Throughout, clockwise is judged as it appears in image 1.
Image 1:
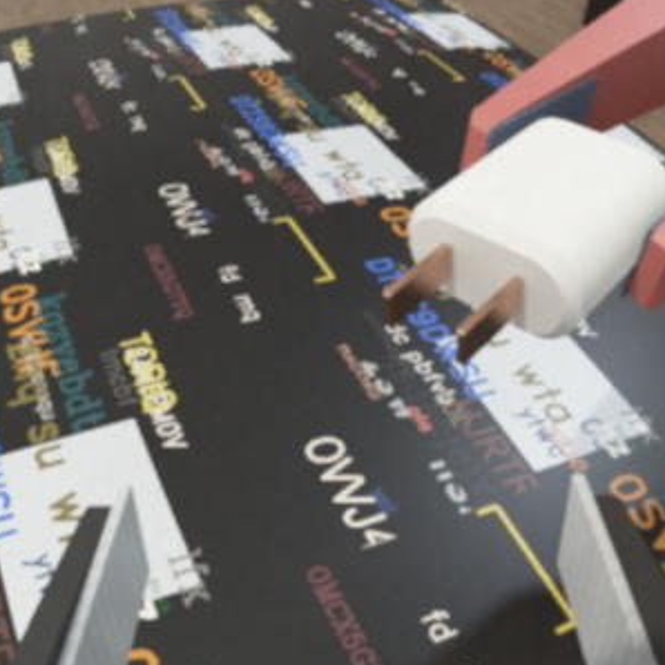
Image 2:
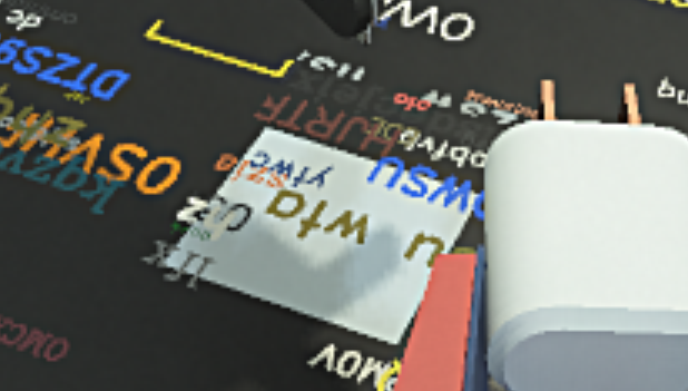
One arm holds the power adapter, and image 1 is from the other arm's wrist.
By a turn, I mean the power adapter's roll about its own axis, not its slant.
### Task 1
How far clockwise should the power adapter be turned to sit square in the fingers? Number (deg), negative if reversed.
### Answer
9

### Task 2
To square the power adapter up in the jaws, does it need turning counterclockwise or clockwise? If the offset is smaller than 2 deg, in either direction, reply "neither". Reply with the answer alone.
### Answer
Clockwise

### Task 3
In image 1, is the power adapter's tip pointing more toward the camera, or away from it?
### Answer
Toward
